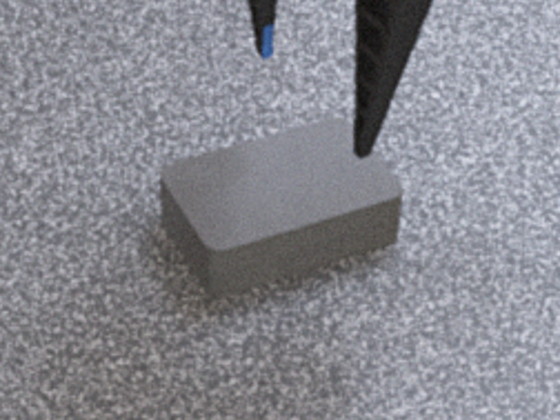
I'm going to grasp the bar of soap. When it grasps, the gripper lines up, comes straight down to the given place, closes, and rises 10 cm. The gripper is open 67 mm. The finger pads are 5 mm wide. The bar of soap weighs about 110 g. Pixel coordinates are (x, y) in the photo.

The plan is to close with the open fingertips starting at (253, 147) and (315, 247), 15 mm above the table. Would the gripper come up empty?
No
